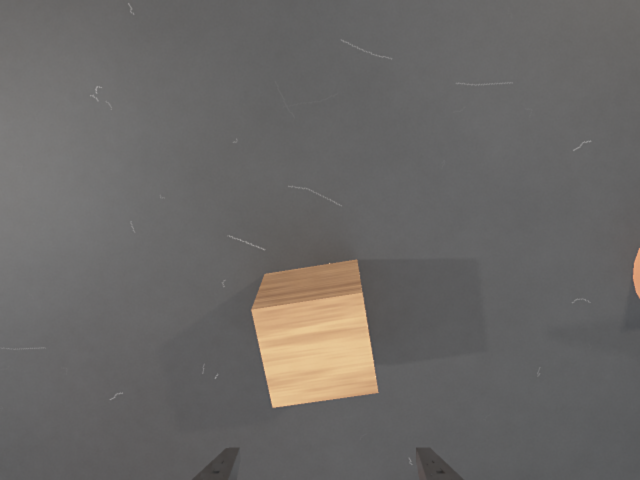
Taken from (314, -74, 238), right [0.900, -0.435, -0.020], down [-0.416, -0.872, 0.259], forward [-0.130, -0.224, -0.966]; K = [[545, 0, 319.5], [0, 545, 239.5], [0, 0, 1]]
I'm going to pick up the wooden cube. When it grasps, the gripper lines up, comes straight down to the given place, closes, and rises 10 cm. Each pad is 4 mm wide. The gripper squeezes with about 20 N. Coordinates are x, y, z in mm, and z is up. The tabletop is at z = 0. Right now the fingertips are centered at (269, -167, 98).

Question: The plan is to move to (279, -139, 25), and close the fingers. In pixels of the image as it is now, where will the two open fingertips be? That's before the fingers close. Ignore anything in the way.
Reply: (257, 278) and (383, 277)

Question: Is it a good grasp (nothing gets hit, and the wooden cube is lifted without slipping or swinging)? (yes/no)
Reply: no
